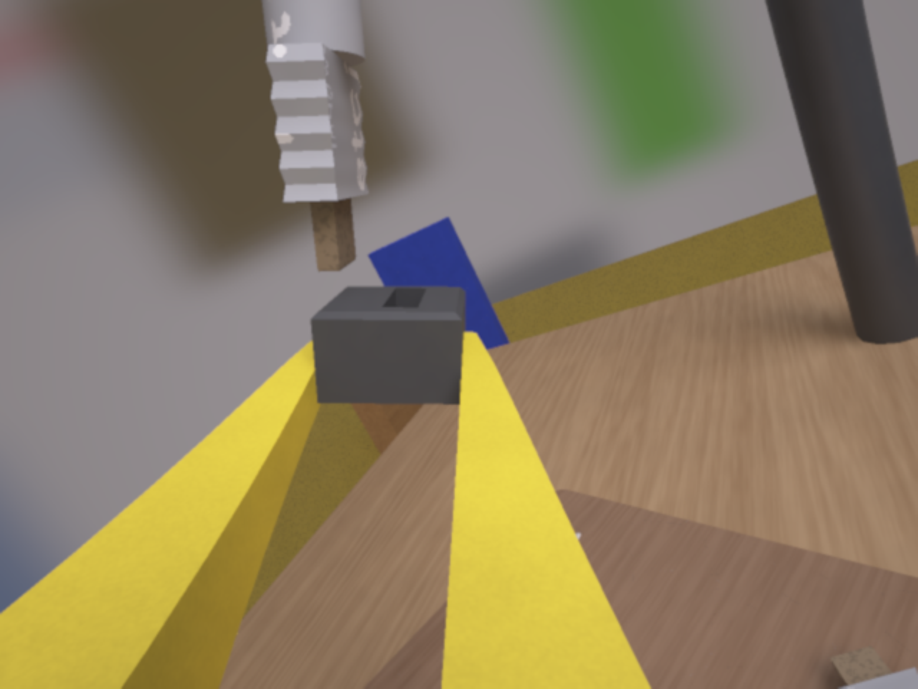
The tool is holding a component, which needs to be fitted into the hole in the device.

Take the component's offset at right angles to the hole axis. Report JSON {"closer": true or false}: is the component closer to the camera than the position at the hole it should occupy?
{"closer": false}
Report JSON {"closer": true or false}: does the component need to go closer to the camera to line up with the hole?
{"closer": true}
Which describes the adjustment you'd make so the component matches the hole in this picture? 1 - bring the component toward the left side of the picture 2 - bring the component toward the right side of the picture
2
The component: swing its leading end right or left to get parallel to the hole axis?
left
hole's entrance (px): (406, 297)
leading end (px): (338, 265)
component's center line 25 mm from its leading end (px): (328, 165)
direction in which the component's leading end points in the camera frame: [0.03, 0.96, 0.29]
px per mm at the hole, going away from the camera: 0.9
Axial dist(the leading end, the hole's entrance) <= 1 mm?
no
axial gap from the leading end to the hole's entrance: 5.7 mm
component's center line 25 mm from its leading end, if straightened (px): (331, 165)
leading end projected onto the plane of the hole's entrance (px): (339, 286)
